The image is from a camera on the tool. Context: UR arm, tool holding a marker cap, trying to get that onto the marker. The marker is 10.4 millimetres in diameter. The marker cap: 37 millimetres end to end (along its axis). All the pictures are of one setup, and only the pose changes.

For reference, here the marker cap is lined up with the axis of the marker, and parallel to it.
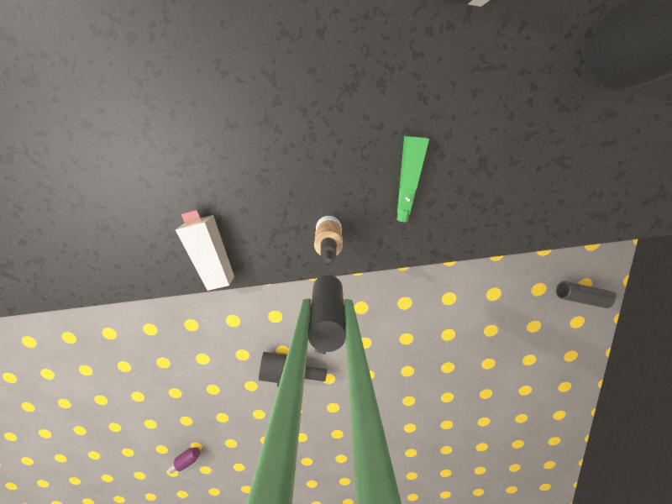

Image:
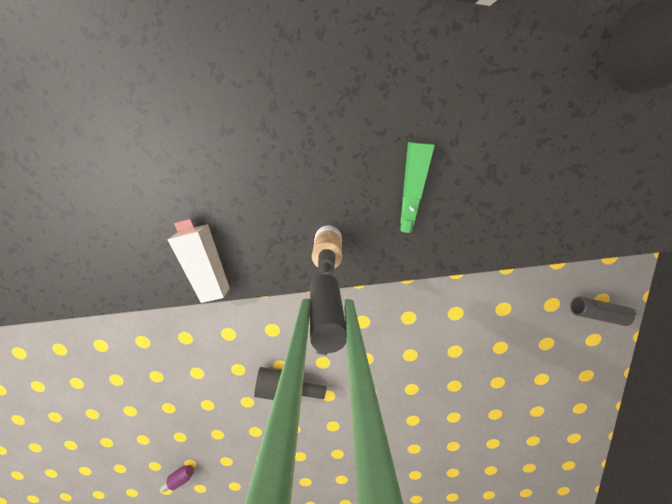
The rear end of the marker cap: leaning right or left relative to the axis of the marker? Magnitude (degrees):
5° right
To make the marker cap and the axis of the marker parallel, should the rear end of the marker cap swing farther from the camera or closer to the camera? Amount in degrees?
3° closer
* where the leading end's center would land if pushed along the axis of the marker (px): [325, 270]

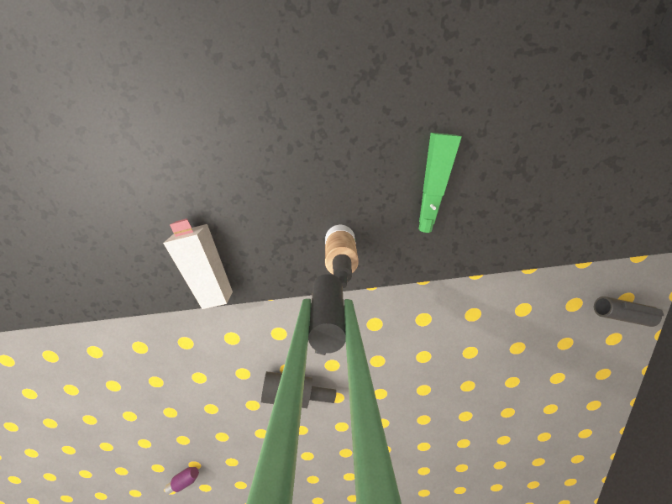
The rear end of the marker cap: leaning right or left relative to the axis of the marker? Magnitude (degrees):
0°
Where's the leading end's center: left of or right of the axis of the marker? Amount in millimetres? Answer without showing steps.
7.6 mm left
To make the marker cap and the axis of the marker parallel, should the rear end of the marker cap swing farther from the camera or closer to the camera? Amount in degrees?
0°
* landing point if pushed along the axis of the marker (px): [327, 286]

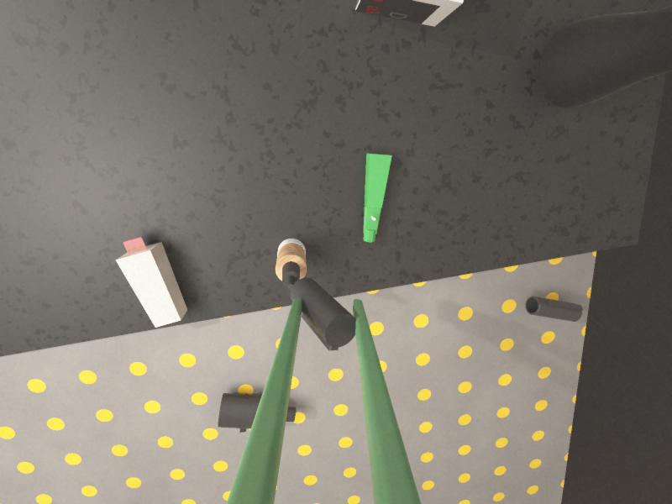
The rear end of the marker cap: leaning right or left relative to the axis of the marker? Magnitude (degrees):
21° right
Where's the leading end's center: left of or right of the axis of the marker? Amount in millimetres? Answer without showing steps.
6.4 mm right
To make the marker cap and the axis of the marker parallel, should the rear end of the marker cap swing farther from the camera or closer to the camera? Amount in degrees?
1° closer
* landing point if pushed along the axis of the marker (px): [303, 280]

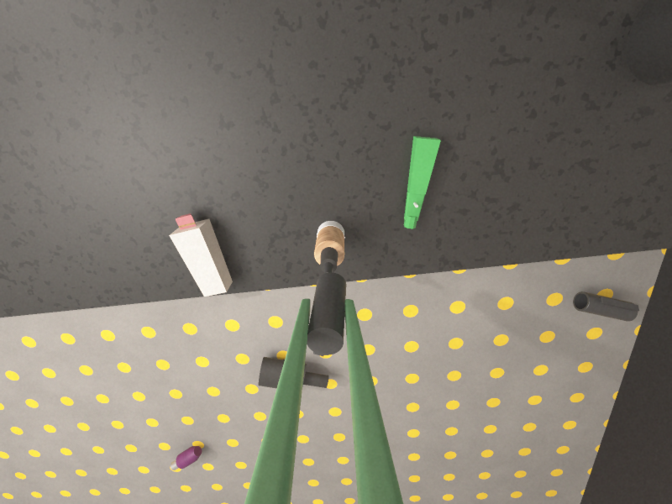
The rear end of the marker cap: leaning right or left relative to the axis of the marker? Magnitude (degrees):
2° left
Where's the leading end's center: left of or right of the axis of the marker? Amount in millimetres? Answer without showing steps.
2.2 mm right
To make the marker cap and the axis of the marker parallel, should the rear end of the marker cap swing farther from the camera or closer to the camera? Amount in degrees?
4° closer
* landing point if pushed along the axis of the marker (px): [332, 267]
